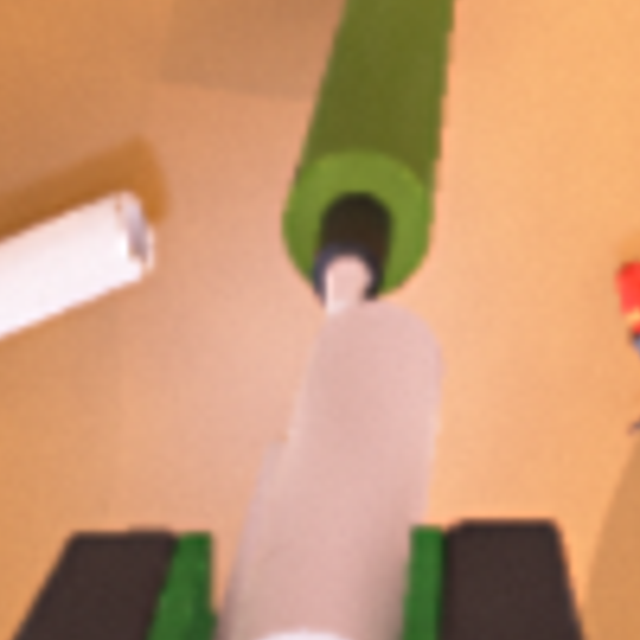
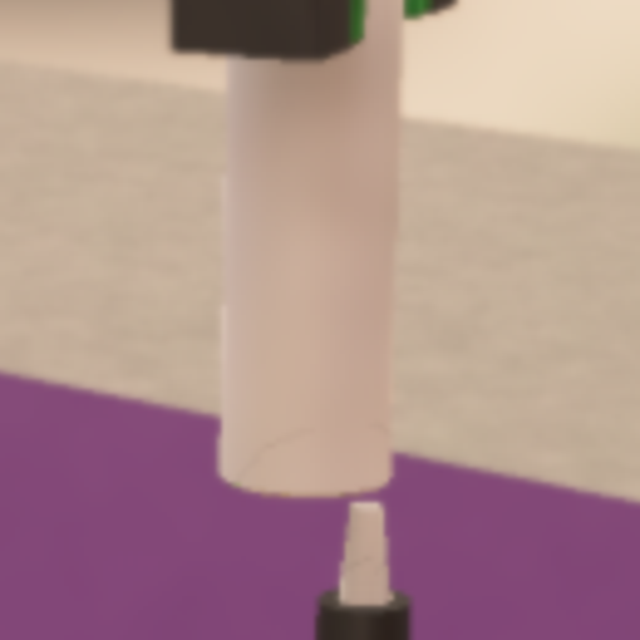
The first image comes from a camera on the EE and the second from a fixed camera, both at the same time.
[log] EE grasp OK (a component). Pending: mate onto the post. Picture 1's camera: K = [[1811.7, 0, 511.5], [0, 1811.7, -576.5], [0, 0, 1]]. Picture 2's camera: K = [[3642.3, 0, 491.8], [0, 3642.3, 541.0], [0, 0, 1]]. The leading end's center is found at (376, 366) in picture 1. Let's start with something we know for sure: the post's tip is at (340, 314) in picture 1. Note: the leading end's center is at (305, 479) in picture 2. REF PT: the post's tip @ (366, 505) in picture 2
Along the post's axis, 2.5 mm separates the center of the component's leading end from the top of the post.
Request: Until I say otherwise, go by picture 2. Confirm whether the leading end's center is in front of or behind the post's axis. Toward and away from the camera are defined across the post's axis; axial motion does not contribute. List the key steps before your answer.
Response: Picture 2: leading end at (305, 479), post at (366, 505)
Picture 1: leading end at (376, 366), post at (340, 314)
Let g be the gap along the axis, d the offset away from picture 2's camera, and s the offset to the right in picture 2
s ≈ -4.6 mm
In picture 2 it looks 1.8 mm out along the axis: 0.97 g + 0.25 d = 1.8
In picture 1 it looks 4.2 mm across the axis (right is positive): -0.87 d - 0.49 s = 4.2
Solving: g = 2.4 mm, d = -2.2 mm
Final answer: in front
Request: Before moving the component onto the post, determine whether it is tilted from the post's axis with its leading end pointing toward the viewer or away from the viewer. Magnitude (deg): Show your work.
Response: Leading end at (305, 479)
20 mm back along its center line: (311, 208)
If it were straight, that would be at (309, 209)
The difference has a component of 1.3 px away from the viewer
At about 2.41 px/mm, that's 1.3 / 2.41 = 0.5 mm
Its tail end leans asin(0.5 / 20) = 1° that way, so its leading end points toward the viewer
Final answer: toward, 1°
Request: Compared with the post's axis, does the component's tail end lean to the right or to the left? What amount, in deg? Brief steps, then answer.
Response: Leading end at (305, 479)
20 mm back along its center line: (311, 208)
If it were straight, that would be at (309, 209)
The difference has a component of 1.7 px to the right
At about 13.93 px/mm, that's 1.7 / 13.93 = 0.1 mm
Its tail end leans asin(0.1 / 20) = 0° that way
Final answer: 0°
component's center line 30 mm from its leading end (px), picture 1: (335, 573)
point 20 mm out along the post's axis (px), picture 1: (317, 432)
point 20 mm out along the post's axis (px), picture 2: (372, 239)
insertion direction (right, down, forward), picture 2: [-0.03, 0.97, 0.26]
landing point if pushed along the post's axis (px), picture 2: (304, 511)
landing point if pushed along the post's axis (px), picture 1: (378, 353)
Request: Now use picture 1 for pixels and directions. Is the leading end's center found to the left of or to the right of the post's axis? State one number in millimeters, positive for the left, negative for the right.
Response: -4.1
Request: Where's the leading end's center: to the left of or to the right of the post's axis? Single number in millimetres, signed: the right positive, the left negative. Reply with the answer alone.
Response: +4.1
